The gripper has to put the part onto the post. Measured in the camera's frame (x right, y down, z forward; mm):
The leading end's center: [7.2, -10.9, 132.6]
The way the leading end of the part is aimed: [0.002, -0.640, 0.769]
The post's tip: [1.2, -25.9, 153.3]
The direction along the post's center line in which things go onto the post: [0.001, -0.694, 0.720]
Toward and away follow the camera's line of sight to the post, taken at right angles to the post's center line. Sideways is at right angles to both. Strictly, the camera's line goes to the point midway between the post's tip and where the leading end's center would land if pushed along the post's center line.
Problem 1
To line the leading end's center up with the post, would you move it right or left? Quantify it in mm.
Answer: 6 mm left

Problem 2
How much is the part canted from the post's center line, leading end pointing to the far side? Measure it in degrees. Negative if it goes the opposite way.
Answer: 4

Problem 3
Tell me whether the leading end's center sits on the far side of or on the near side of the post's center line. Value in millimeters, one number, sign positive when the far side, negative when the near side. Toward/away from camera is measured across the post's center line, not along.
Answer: -3
